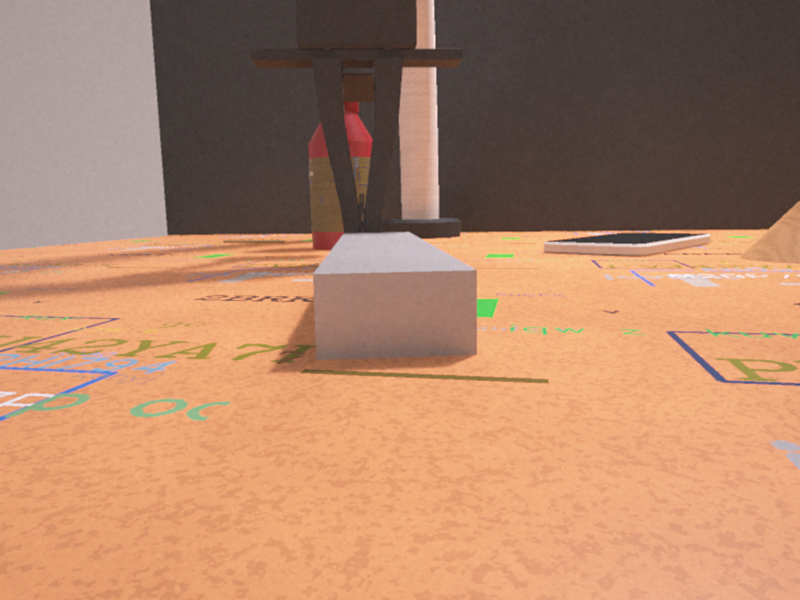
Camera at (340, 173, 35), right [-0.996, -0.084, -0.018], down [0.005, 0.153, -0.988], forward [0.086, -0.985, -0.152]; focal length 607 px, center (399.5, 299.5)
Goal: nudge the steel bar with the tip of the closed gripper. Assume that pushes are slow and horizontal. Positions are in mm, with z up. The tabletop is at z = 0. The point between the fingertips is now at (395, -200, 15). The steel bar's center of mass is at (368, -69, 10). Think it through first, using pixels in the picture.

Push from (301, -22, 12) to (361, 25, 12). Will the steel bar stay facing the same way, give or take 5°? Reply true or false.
Center of mass: (382, 268)
Path: (577, 276) to (370, 299)
Looking along the push, its line passes 79 mm left of the center of mass.
Pushing on the left turns it clockwise.
Answer: false
